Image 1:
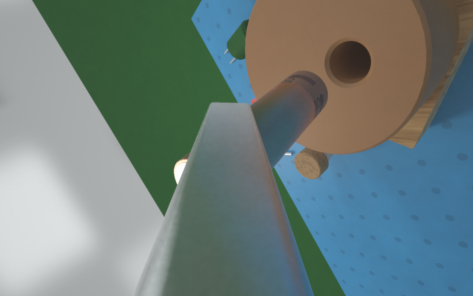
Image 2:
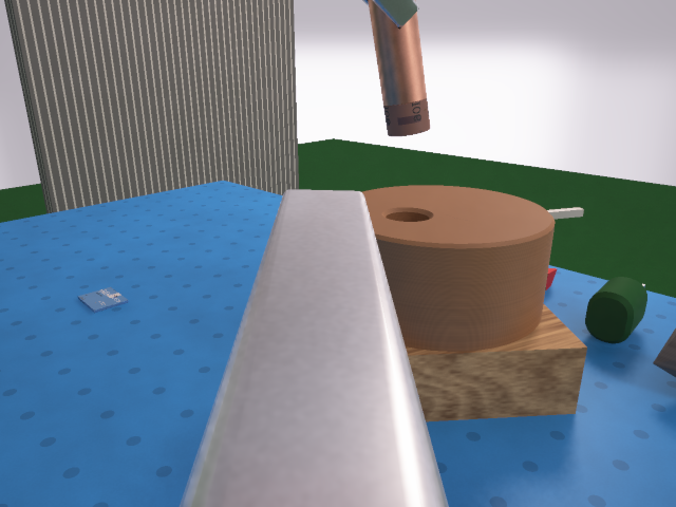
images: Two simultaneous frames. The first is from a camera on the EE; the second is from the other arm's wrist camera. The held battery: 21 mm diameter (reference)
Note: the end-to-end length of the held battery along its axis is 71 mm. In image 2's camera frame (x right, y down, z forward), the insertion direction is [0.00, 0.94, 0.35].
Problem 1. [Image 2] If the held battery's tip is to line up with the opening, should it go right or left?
Right

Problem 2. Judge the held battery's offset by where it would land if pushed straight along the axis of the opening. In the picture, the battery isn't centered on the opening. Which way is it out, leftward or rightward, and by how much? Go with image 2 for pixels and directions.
Leftward, 1 mm

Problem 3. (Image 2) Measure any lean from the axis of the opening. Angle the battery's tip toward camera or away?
toward

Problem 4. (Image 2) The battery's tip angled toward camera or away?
away

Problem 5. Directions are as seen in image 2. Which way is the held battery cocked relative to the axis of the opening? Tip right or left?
Right

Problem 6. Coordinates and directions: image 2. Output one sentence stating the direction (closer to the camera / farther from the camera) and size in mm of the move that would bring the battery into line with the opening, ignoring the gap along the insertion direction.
Move it 2 mm closer to the camera.
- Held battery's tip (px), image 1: (304, 93)
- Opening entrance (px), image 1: (347, 64)
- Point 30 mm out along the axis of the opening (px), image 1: (317, 81)
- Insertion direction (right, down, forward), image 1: [0.70, -0.45, 0.55]
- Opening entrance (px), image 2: (407, 214)
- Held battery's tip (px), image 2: (409, 132)
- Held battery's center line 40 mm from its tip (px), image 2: (397, 45)
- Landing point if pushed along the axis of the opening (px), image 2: (405, 213)
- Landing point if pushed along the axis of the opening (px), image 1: (347, 67)
